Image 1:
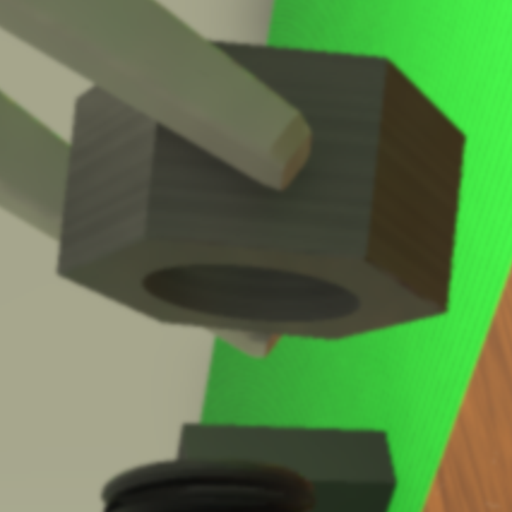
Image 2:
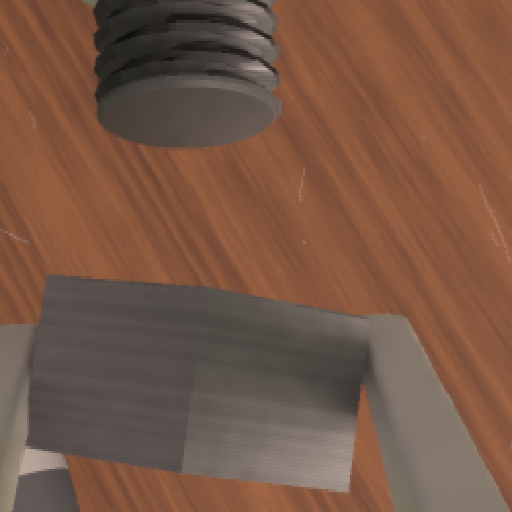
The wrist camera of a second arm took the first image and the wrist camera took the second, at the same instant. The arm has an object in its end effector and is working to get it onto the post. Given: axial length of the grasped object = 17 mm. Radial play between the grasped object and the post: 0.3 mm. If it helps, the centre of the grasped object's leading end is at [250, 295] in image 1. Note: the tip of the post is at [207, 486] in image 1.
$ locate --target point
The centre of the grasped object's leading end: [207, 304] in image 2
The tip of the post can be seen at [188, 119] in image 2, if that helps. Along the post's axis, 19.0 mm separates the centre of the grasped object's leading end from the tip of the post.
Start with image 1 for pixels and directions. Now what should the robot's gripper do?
Swing the object's tail end 7 degrees to the left and 9 degrees away from the viewer, pivoting on its leading end. Move the object 4.3 mm to the left and 1.6 mm toward the viewer. Then slide it straight on.
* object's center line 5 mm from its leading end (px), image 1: [256, 242]
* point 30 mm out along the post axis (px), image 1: [202, 179]
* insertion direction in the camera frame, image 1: [0.01, 0.98, -0.18]
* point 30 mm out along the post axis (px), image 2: [195, 403]
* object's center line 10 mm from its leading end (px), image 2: [194, 398]
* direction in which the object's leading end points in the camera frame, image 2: [0.14, -0.99, 0.09]
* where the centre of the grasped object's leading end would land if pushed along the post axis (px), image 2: [202, 133]
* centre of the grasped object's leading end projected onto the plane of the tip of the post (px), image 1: [254, 490]
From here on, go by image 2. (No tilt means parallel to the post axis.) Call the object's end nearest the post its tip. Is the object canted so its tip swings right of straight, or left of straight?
Right
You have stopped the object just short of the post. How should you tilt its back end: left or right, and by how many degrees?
Right, 9°
